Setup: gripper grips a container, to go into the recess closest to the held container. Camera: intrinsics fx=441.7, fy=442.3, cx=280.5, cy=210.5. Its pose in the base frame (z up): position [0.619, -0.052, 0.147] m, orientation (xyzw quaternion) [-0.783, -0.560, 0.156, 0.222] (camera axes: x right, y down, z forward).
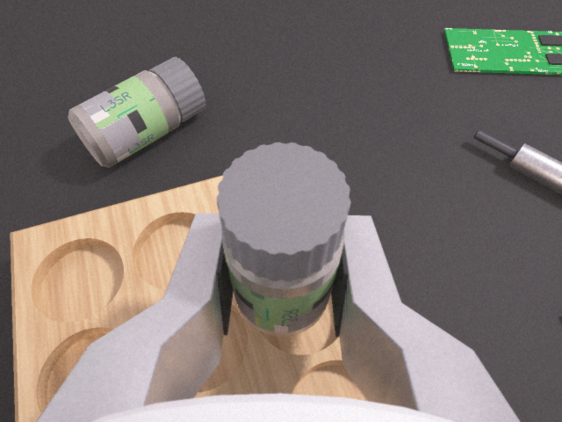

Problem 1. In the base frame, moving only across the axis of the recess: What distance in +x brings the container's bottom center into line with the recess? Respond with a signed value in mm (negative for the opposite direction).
2.1

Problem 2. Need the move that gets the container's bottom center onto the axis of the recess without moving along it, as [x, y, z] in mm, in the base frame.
[2.1, 5.2, 0.0]

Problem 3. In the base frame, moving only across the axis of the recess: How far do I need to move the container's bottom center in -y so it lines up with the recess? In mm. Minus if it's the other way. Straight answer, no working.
-5.2

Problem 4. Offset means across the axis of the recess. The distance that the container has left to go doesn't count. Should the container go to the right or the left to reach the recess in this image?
The right

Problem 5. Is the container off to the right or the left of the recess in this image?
The left

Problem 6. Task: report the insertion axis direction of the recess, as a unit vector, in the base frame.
[0.00, 0.00, -1.00]
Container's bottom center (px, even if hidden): (282, 291)
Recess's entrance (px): (300, 307)
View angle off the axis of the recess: 19°
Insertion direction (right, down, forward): [0.00, 0.52, 0.85]
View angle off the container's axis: 21°
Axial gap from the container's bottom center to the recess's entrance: 11.7 mm
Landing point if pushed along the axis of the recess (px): (281, 306)
